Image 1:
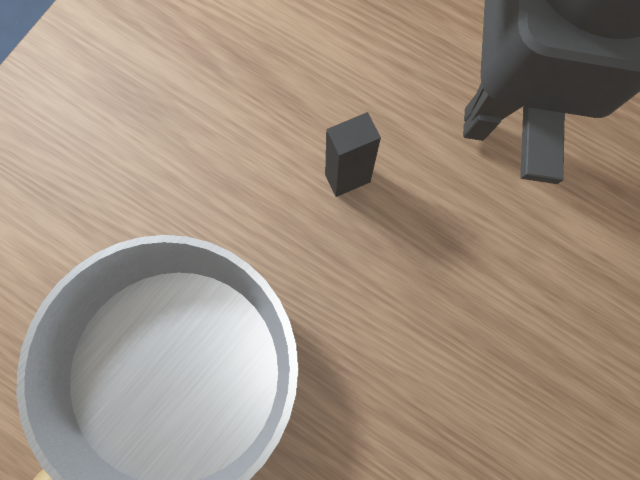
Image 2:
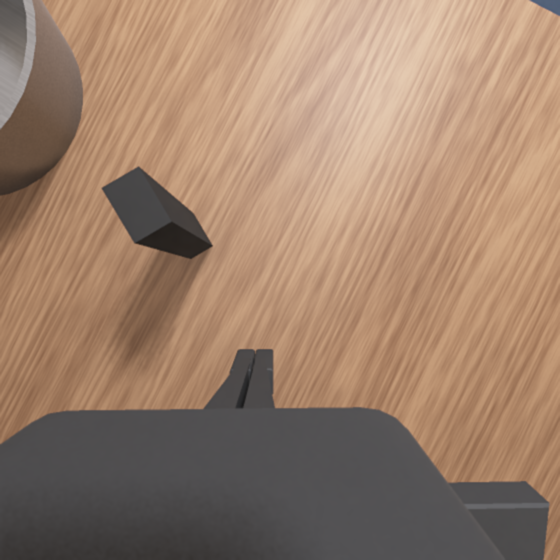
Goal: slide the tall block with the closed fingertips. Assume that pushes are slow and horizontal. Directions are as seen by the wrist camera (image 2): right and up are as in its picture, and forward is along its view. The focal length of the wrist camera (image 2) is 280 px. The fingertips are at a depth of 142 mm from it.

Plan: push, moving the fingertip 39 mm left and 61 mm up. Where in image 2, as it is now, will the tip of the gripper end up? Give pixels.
[178, 240]

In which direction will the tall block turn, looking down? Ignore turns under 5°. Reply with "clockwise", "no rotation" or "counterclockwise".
clockwise

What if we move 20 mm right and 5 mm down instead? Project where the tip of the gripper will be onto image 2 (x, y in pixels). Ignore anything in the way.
[294, 370]

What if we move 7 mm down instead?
[255, 373]
